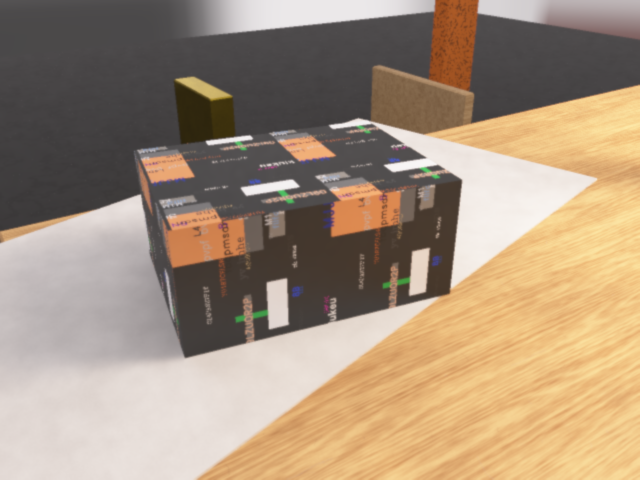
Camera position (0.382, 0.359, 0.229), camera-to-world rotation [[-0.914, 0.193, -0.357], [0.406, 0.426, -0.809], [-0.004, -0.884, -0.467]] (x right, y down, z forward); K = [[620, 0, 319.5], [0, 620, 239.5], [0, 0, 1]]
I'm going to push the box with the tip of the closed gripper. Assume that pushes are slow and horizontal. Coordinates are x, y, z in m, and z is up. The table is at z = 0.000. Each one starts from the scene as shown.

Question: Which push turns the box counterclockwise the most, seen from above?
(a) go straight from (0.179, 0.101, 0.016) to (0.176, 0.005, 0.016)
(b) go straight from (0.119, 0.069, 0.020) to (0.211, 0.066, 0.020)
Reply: (a)

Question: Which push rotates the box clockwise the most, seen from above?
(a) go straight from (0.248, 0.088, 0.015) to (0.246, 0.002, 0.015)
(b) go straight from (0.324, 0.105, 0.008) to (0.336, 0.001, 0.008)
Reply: (b)

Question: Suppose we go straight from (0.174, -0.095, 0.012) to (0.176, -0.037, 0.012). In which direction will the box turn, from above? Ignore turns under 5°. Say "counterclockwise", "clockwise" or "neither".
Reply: clockwise

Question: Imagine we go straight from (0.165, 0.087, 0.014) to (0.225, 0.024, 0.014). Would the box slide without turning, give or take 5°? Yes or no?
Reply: No

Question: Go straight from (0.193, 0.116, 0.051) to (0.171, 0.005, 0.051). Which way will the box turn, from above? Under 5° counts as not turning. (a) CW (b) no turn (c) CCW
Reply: c

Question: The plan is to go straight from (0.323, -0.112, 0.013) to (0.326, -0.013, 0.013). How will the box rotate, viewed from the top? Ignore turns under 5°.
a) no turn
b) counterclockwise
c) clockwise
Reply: b
